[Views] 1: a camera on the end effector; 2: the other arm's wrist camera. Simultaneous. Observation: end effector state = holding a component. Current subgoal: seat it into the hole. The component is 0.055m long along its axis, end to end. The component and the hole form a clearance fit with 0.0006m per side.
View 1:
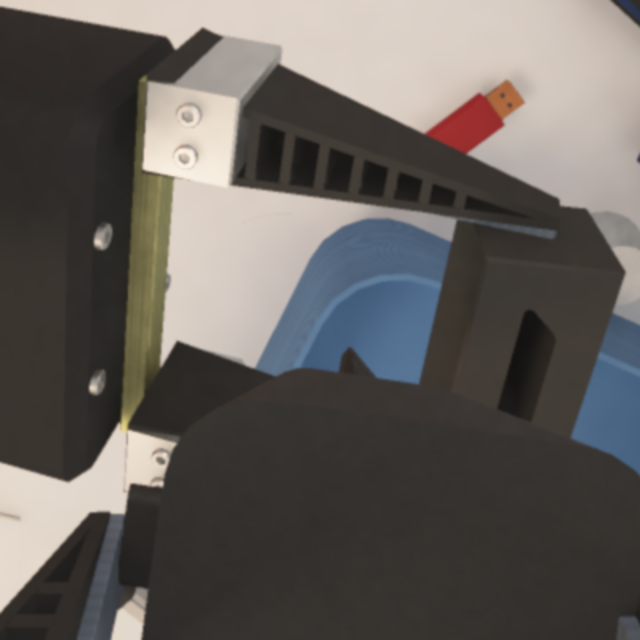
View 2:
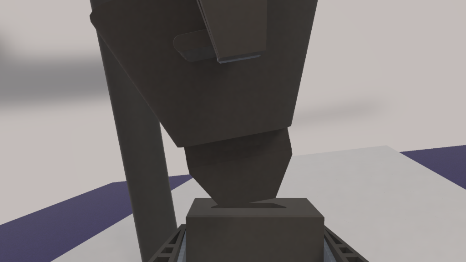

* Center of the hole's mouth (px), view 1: (522, 386)
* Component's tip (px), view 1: (342, 401)
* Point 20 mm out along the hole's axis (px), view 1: (550, 465)
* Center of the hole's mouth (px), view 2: (248, 205)
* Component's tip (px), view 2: (247, 201)
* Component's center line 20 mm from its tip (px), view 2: (235, 138)
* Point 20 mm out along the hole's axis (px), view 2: (248, 160)
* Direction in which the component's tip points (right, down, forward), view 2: [0.19, 0.98, 0.05]
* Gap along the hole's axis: 12.8 mm
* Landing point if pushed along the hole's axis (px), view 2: (247, 241)
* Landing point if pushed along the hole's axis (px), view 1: (338, 355)
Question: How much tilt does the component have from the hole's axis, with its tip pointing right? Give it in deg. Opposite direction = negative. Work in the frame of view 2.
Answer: 11
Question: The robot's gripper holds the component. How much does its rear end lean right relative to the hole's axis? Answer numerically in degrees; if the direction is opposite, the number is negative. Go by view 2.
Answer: -11
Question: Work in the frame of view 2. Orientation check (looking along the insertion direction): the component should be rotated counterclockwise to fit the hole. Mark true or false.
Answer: True
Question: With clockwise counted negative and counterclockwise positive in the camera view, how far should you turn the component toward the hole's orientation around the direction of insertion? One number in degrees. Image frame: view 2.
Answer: +2°
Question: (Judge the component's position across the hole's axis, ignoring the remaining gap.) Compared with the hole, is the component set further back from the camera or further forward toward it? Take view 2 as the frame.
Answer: Further forward
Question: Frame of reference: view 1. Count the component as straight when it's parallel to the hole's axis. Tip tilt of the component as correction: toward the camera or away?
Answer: As correction, the tip should be tilted 10° toward the camera.
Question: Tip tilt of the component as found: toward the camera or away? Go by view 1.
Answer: As found, the tip is tilted 10° away from the camera.
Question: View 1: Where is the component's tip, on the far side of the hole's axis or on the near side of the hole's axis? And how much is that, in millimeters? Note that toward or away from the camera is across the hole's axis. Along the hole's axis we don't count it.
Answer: 14.0 mm to the near side
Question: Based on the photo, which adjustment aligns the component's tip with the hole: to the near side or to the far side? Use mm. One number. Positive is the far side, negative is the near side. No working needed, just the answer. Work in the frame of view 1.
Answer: 14.0
